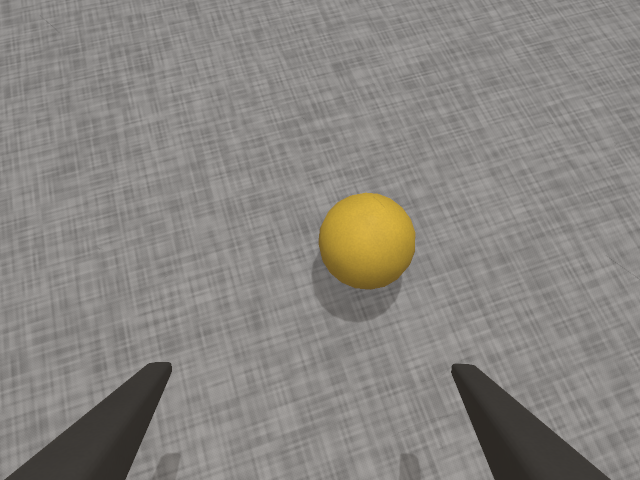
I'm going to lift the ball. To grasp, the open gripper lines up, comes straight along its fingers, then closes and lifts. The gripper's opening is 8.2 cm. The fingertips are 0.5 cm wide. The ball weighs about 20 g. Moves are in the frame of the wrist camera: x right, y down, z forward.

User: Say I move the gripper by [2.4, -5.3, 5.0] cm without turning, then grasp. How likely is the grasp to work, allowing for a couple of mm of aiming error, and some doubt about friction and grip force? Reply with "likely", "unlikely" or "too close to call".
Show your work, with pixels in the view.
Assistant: Open fingertips: [272, 200] and [477, 202]
Their height above the table: 3.4 cm
Way in: clear.
The fingers overlap it by 0.9 cm from their tips.
They meet a corner or a slope.
That's too steep for friction to hold.
Answer: unlikely

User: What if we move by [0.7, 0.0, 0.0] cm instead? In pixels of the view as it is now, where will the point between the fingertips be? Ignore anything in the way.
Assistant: [334, 368]

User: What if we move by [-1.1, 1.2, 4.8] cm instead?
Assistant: [285, 365]

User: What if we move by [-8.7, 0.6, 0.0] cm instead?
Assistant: [16, 388]
